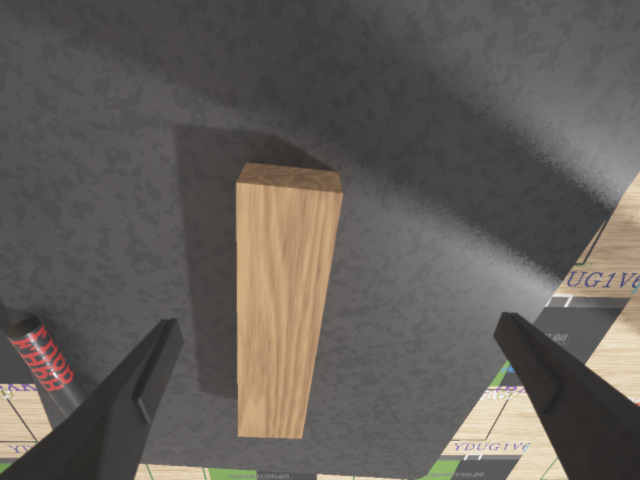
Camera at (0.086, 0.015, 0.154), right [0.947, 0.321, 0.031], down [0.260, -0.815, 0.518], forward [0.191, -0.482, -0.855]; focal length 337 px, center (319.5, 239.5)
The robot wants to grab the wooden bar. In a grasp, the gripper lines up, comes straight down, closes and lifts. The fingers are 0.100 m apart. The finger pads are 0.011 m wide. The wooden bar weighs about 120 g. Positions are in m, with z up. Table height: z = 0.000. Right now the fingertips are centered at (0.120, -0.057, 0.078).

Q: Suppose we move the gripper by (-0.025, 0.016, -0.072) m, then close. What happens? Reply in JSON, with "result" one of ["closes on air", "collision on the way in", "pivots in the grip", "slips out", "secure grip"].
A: {"result": "secure grip"}

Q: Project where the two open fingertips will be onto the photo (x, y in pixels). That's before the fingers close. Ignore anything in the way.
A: (179, 176) and (396, 174)

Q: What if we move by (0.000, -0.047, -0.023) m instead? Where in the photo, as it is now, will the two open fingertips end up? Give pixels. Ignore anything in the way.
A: (185, 363) and (411, 358)

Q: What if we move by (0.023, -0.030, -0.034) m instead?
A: (248, 329) and (465, 325)

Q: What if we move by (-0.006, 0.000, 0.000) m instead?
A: (162, 325) and (481, 319)

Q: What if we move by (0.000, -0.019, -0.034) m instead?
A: (201, 300) and (434, 296)

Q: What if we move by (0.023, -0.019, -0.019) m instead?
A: (248, 340) and (494, 334)

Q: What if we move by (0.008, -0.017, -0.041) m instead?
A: (225, 290) and (446, 287)

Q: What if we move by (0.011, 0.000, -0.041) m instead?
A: (239, 263) and (473, 260)
